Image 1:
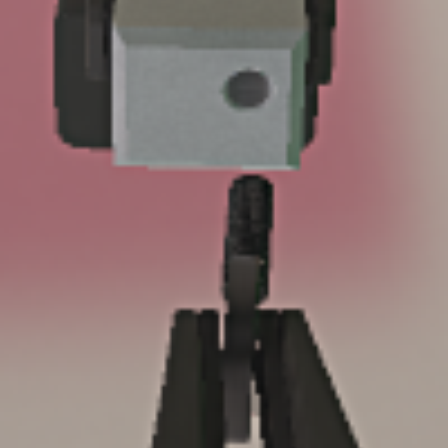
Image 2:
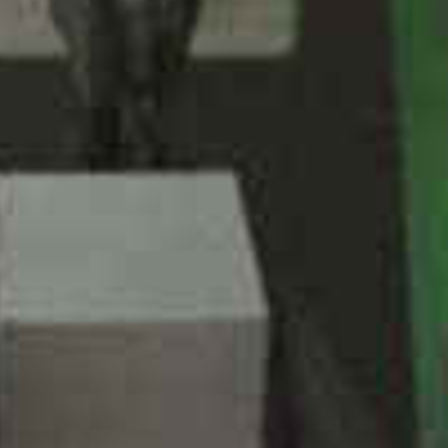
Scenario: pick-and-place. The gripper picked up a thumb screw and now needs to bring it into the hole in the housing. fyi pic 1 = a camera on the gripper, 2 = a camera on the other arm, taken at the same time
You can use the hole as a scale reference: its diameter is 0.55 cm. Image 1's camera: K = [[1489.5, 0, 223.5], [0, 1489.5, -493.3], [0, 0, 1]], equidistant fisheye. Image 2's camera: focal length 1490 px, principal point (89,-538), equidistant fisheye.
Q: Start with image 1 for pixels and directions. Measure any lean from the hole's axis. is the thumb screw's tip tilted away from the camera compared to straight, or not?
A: no
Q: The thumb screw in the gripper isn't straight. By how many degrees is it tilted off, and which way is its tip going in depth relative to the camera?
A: 13°, tip toward the camera
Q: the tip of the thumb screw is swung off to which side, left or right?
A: right
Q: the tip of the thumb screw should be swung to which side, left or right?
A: left
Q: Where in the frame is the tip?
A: (251,187)
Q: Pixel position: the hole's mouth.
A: (248,91)
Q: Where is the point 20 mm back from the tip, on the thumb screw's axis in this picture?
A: (241,330)
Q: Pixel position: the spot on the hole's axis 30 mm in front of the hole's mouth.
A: (251,235)
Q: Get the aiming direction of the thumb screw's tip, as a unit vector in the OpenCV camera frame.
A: [0.06, -0.38, 0.92]
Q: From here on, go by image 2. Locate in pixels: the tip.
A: (153,181)
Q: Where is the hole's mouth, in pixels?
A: (163,269)
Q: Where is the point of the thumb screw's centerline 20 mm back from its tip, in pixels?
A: (137,84)
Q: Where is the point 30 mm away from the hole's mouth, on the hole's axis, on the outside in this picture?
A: (147,149)
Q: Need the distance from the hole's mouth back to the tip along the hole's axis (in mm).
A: 21
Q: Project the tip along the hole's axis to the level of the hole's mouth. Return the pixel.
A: (164,269)
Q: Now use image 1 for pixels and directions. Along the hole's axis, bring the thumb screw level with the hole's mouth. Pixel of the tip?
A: (250,90)
